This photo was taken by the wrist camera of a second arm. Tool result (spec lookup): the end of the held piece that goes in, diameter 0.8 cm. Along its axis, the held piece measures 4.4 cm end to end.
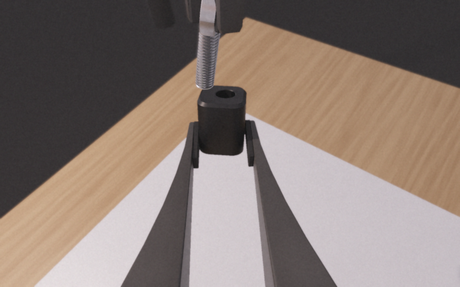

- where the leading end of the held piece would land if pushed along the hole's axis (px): [204, 95]
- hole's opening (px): [225, 93]
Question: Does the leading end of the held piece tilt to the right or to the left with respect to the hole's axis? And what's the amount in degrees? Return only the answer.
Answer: 6° left
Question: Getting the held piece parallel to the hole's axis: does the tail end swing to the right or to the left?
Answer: left
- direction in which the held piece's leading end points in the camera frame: [-0.14, 0.63, 0.77]
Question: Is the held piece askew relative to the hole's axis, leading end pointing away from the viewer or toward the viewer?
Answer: away
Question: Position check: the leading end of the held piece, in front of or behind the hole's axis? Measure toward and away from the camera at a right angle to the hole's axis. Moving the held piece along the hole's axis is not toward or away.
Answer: in front
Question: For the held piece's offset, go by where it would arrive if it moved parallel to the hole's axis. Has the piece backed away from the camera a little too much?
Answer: No
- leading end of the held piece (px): [204, 84]
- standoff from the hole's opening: 5.3 mm
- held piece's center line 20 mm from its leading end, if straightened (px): [203, 36]
